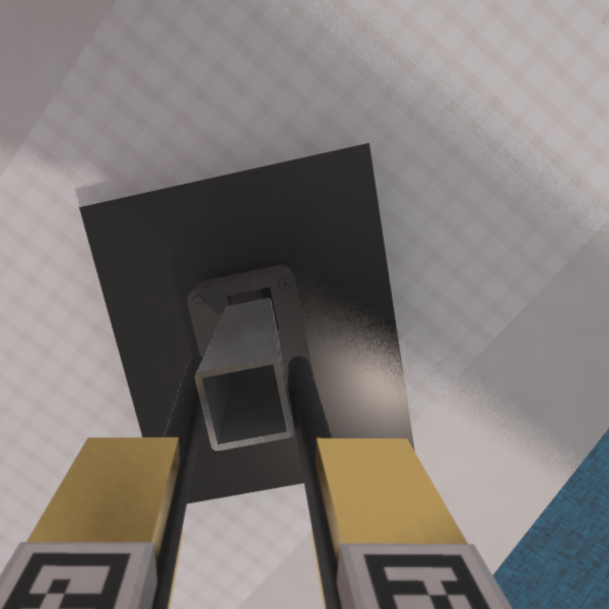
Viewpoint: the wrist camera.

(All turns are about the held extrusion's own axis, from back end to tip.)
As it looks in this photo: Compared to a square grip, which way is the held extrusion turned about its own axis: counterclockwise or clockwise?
counterclockwise
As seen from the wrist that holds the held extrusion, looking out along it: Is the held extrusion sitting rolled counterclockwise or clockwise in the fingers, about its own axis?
counterclockwise
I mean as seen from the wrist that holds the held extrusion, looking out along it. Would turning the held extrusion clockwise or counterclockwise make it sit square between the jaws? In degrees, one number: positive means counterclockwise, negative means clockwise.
-12
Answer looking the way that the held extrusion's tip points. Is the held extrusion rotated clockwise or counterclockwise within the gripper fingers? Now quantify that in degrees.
12° counterclockwise
